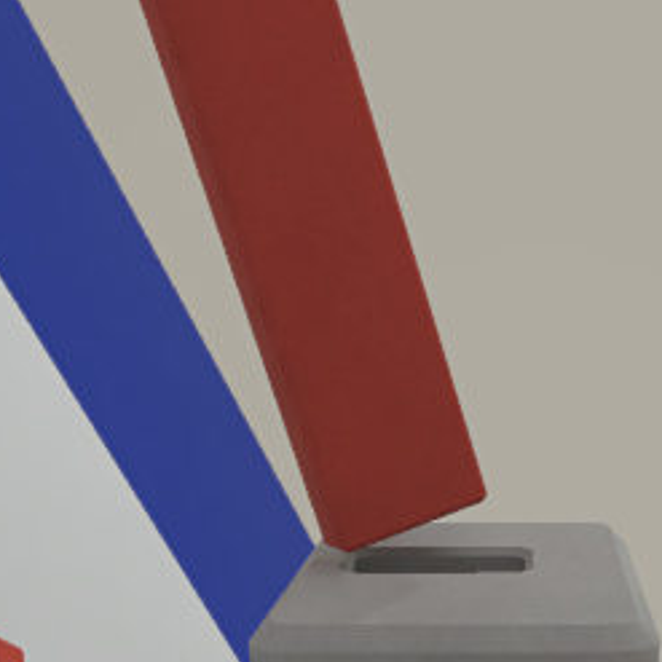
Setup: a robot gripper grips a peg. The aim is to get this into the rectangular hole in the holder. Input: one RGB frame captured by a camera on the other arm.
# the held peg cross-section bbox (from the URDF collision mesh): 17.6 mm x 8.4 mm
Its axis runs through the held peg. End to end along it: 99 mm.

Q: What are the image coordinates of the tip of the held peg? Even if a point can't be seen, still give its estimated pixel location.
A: (407, 523)
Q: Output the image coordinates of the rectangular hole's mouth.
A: (438, 559)
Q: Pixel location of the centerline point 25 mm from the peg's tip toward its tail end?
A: (336, 301)
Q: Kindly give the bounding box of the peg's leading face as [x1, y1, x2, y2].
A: [330, 496, 485, 553]
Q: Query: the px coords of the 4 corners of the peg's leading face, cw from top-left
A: (330, 546), (461, 496), (485, 500), (348, 553)
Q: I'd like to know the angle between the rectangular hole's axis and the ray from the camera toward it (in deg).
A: 76
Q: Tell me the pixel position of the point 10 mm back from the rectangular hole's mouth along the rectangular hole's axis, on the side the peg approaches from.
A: (437, 468)
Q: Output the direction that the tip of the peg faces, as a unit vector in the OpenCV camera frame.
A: [0.28, 0.93, 0.22]
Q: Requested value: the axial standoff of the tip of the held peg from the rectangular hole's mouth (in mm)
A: 3.4
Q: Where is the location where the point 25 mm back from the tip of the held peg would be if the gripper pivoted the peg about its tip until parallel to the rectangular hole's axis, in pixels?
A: (402, 292)
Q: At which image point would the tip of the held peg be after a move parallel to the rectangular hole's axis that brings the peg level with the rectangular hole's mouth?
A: (408, 553)
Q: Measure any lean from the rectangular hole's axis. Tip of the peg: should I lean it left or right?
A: Left.
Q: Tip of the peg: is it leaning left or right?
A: Right.
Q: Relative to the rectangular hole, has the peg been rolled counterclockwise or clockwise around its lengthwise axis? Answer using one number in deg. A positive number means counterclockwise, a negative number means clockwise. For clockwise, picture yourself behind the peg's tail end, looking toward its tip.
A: 25
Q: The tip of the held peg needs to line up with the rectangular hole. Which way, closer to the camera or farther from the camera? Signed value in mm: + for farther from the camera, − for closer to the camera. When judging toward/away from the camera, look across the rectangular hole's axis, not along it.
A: -2.9
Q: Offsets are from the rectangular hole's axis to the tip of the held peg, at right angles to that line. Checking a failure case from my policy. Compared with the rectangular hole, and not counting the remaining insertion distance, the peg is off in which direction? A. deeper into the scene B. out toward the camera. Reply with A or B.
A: A
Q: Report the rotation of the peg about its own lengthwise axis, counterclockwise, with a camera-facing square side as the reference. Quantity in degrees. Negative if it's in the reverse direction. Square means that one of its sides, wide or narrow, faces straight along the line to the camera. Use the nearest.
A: 16
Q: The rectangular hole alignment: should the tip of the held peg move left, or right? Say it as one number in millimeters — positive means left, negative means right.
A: -3.3
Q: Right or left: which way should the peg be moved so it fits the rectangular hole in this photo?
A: right
